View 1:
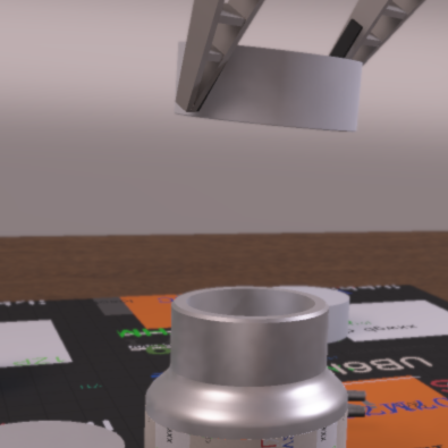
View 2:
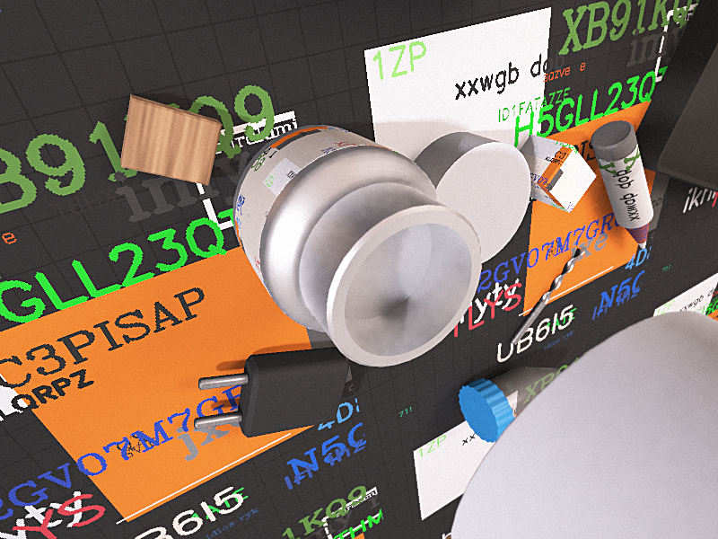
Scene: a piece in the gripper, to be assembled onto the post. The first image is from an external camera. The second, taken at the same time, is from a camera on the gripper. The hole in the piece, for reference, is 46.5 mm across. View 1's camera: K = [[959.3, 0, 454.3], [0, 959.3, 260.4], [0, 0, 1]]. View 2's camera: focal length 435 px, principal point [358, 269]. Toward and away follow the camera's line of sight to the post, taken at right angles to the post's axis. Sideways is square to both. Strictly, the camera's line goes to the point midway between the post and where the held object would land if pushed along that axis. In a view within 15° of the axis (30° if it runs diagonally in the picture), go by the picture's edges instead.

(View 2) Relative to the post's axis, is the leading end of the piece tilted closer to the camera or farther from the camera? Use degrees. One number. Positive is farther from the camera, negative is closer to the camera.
2
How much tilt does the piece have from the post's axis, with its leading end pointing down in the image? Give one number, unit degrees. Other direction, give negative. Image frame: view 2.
-2
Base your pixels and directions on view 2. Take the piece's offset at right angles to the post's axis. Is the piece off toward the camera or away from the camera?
toward the camera
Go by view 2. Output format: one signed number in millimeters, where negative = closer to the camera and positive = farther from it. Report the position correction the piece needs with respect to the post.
3.4
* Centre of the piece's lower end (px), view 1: [266, 122]
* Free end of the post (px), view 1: [251, 301]
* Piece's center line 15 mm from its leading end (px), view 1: [270, 69]
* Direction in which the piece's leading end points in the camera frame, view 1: [-0.10, 0.98, 0.15]
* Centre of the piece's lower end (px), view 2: [592, 454]
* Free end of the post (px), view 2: [412, 293]
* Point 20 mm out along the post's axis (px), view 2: [463, 338]
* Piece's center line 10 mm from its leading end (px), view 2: [655, 514]
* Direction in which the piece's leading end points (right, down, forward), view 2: [-0.42, -0.45, 0.79]
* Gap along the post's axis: 53.2 mm
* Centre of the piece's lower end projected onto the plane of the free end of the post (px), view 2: [403, 288]
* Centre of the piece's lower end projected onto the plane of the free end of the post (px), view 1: [261, 303]
